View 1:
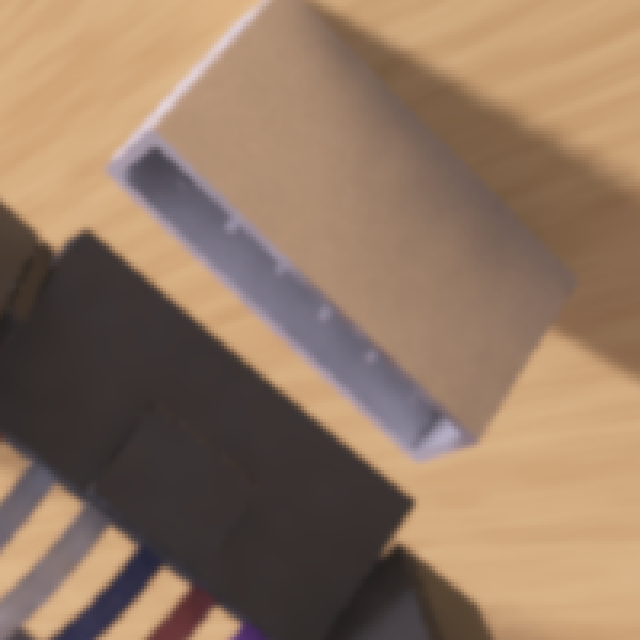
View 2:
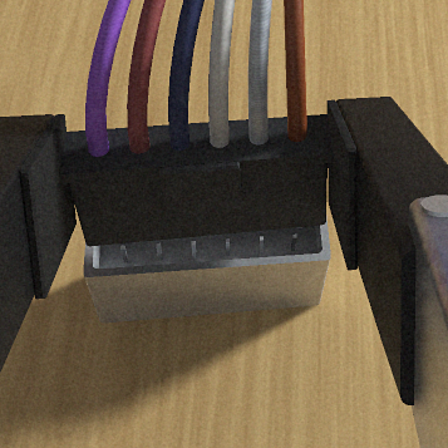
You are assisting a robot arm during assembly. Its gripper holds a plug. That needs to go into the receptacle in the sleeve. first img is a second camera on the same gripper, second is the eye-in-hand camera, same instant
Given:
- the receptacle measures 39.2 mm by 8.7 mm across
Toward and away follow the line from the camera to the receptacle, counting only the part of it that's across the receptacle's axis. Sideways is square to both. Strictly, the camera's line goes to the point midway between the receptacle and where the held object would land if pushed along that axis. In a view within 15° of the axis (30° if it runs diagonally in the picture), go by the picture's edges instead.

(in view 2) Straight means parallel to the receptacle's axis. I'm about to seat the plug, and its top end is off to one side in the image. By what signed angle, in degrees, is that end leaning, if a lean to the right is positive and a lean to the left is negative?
-3°
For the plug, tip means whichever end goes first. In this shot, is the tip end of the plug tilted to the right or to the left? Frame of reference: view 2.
It's tilted to the right.
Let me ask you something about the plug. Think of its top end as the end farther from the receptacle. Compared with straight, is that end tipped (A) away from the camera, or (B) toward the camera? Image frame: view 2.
A
